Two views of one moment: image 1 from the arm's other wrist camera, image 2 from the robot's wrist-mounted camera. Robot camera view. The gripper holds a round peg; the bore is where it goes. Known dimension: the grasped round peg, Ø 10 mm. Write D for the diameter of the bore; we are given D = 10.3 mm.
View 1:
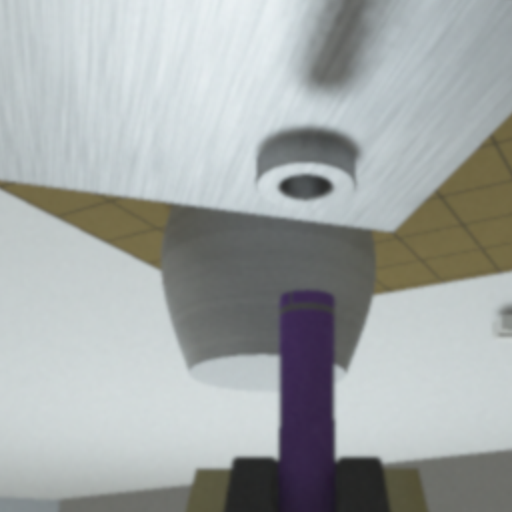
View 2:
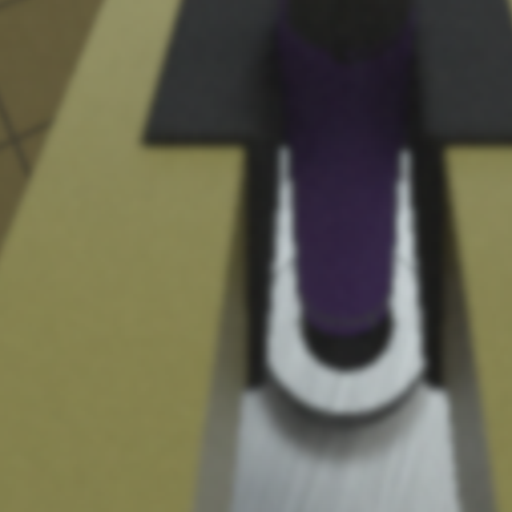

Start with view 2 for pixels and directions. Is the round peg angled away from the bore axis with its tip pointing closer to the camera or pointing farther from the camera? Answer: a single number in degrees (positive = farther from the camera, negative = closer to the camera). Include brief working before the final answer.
Tip at (344, 283)
50 mm back along its center line: (344, 18)
If it were straight, that would be at (344, 40)
The difference has a component of 21.7 px farther from the camera
At about 12.21 px/mm, that's 21.7 / 12.21 = 1.8 mm
Its back end leans asin(1.8 / 50) = 2° that way, so its tip points closer to the camera
Answer: -2

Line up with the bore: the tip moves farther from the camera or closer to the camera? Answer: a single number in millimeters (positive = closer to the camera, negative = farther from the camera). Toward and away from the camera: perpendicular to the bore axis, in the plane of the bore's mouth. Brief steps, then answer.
View 2: tip at (344, 283), bore at (346, 322)
View 1: tip at (307, 297), bore at (305, 187)
Let g be the gap along the axis, d the offset away from view 2's camera, and s the offset to the right in view 2
s ≈ -0.2 mm
In view 2 it looks 3.6 mm out along the axis: 0.31 g + 0.95 d = 3.6
In view 1 it looks 19.5 mm out along the axis: 0.89 g + 0.46 d = 19.5
Solving: g = 24.0 mm, d = -4.0 mm
Answer: -4.0

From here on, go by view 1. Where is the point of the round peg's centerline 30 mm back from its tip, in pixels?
(307, 463)

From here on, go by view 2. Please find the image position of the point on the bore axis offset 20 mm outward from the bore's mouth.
(346, 257)

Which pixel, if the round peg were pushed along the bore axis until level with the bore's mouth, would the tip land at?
(344, 360)

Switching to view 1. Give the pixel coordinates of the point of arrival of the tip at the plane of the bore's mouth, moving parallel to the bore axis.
(306, 177)
